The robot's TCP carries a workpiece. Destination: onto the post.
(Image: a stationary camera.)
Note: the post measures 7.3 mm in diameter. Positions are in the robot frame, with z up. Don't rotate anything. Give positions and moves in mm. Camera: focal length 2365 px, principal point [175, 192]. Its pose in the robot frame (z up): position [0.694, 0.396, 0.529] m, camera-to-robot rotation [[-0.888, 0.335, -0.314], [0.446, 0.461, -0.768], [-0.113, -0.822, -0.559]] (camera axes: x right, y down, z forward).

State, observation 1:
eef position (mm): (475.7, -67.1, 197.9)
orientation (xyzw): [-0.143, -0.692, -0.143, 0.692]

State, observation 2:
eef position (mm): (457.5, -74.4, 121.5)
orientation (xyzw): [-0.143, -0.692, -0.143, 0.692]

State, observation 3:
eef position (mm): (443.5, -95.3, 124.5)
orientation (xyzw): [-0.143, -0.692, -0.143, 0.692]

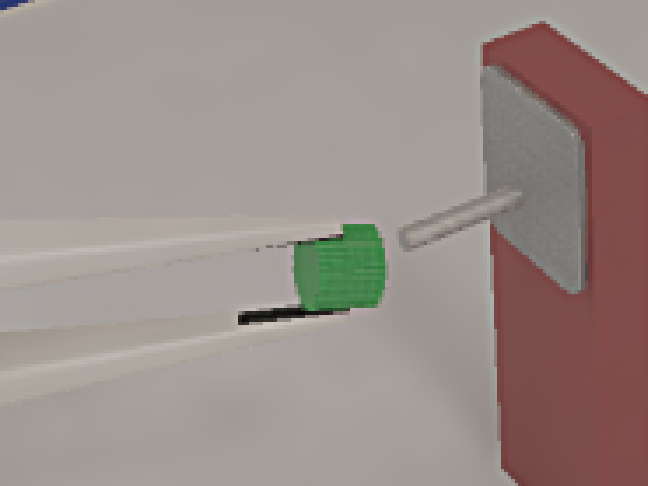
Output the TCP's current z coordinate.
124.5 mm
